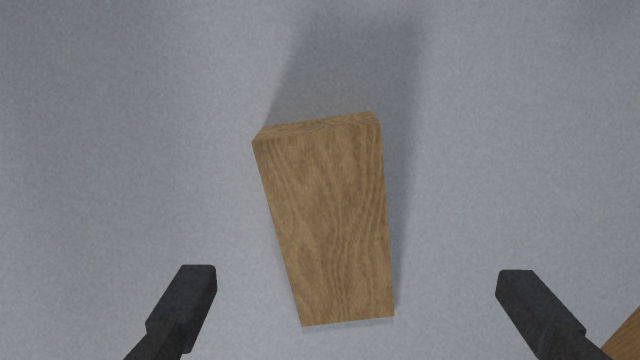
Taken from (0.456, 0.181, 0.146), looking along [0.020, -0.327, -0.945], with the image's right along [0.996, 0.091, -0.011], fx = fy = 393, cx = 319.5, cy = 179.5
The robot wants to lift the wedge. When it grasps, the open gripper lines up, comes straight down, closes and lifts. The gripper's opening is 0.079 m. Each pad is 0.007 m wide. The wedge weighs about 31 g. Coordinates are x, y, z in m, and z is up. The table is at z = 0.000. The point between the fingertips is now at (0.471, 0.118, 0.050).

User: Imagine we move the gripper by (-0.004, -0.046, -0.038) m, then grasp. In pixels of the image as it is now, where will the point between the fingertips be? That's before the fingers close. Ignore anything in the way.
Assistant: (325, 323)

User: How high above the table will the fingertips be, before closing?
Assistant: 0.012 m

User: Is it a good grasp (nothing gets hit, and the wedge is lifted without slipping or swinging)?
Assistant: No.

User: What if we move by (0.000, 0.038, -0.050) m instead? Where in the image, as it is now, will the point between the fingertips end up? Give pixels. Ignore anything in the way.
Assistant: (358, 117)

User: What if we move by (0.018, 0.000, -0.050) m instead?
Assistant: (391, 214)

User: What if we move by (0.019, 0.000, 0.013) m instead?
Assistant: (434, 316)
